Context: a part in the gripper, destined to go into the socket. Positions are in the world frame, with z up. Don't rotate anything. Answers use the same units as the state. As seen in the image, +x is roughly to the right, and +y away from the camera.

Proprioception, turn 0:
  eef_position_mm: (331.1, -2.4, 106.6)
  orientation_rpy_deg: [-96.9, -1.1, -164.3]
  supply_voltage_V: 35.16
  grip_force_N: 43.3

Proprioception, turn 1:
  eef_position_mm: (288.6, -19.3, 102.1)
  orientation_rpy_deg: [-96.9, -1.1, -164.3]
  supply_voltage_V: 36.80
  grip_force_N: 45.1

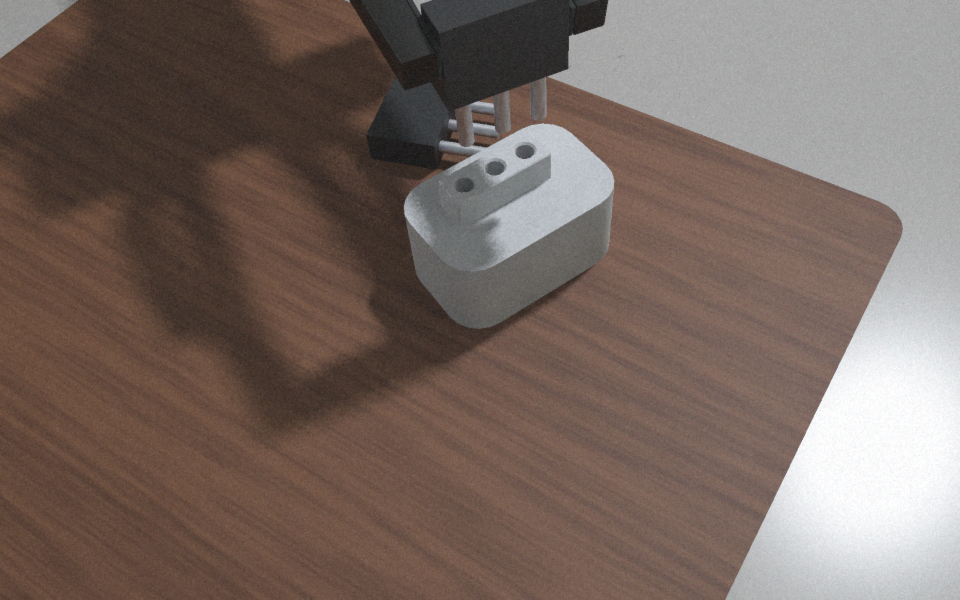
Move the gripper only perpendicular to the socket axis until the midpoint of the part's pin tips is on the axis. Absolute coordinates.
(285.8, -14.3, 102.1)

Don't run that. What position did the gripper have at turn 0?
(331.1, -2.4, 106.6)
